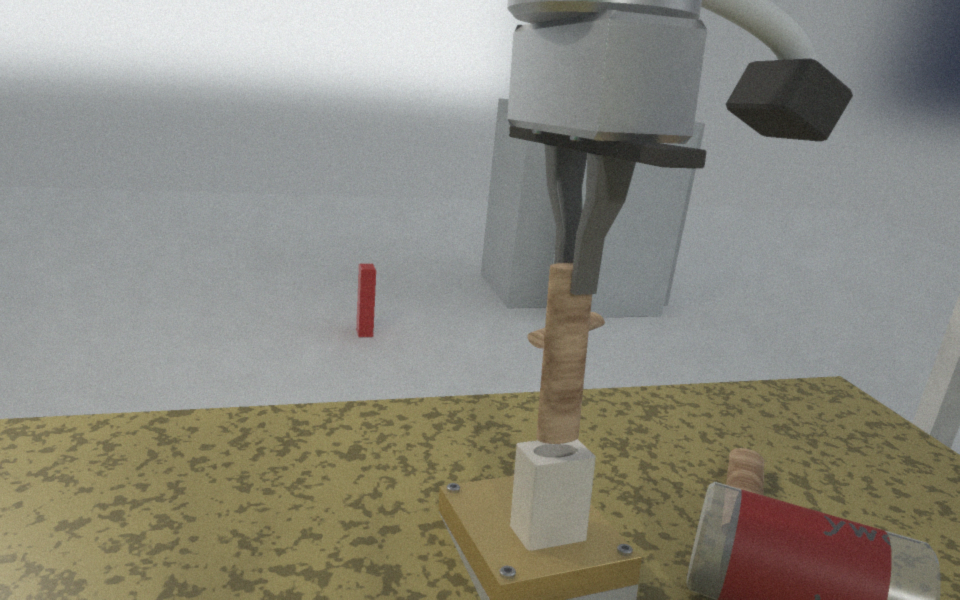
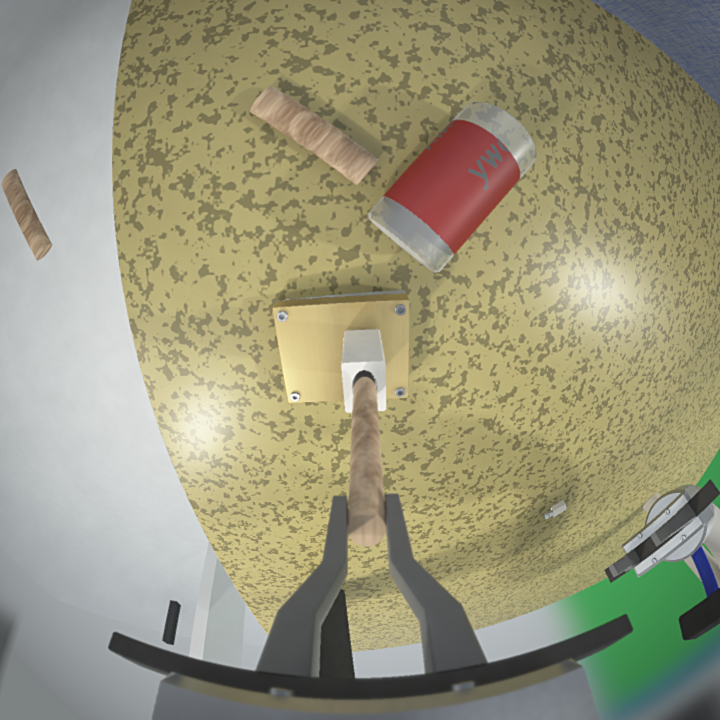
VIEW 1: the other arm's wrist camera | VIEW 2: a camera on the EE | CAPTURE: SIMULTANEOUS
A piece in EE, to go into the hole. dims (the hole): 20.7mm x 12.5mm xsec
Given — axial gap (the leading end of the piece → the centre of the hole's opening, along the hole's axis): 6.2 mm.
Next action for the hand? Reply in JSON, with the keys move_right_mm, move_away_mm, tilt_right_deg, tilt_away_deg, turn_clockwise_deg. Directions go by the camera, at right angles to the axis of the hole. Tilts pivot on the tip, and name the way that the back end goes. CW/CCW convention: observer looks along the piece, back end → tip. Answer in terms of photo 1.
{"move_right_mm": -0.2, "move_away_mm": 0.0, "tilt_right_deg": 0, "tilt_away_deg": -1, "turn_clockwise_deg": -1}
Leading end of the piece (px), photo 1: (557, 437)
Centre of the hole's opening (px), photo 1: (555, 450)
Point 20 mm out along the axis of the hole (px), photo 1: (559, 408)
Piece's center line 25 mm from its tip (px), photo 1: (562, 384)
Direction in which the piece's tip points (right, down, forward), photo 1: [-0.05, 0.96, 0.26]
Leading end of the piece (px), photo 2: (365, 394)
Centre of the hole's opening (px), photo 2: (364, 388)
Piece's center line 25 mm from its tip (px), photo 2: (365, 426)
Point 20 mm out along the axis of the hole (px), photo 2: (365, 411)
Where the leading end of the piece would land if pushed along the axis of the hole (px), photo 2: (364, 387)
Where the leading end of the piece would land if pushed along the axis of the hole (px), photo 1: (556, 450)
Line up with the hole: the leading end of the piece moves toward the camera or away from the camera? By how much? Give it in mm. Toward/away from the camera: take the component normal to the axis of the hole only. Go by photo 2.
Away, 0.2 mm
